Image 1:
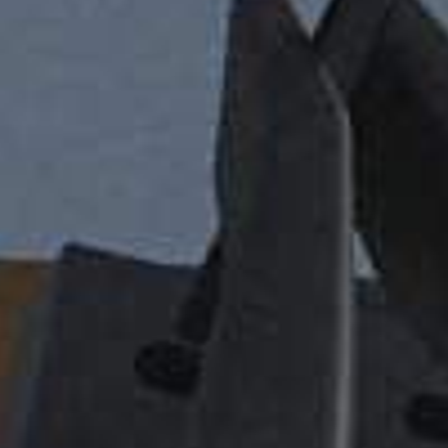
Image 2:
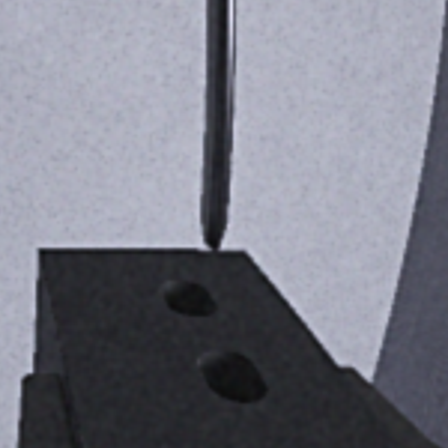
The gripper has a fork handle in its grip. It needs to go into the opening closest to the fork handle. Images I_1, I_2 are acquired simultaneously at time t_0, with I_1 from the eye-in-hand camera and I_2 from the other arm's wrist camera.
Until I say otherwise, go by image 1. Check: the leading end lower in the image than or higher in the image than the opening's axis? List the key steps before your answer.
Leading end at (197, 337), opening at (175, 369)
Gap along the axis ≈ 8.8 mm
Pushed straight in, it lands at (178, 353)
Its miss has a component of 16.6 px up in the image
Scale that way ≈ 6.19 px/mm
Offset = 16.6 / 6.19 = 2.7 mm
Answer: higher
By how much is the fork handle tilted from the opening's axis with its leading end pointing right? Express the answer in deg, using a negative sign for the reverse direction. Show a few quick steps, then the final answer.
Leading end at (197, 337)
50 mm back along its center line: (270, 197)
If it were straight, that would be at (341, 213)
The difference has a component of 66.6 px left
At about 8.16 px/mm, that's 66.6 / 8.16 = 8.2 mm
Its back end leans asin(8.2 / 50) = 9° that way, so its leading end points right
Answer: 9
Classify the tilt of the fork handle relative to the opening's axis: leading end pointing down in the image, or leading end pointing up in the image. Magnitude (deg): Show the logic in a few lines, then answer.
Leading end at (197, 337)
50 mm back along its center line: (270, 197)
If it were straight, that would be at (341, 213)
The difference has a component of 17.8 px up in the image
At about 8.43 px/mm, that's 17.8 / 8.43 = 2.1 mm
Its back end leans asin(2.1 / 50) = 2° that way, so its leading end points down in the image
Answer: 2° down
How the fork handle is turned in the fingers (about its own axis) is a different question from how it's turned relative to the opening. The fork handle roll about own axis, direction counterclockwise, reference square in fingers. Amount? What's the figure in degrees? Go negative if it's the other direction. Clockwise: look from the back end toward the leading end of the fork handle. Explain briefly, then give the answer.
Across its leading end, its midline runs from (181, 334) to (213, 341)
Square in the fingers, that would run from (181, 338) to (213, 336)
So it's rolled about 16° clockwise
Answer: -16
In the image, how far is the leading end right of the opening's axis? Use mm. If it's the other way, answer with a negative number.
0.6
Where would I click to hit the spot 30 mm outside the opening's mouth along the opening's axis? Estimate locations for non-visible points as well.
(246, 313)
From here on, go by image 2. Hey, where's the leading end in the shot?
(211, 245)
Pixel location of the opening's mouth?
(188, 297)
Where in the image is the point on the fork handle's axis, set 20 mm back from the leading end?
(218, 114)
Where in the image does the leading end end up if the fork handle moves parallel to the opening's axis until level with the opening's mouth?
(204, 297)
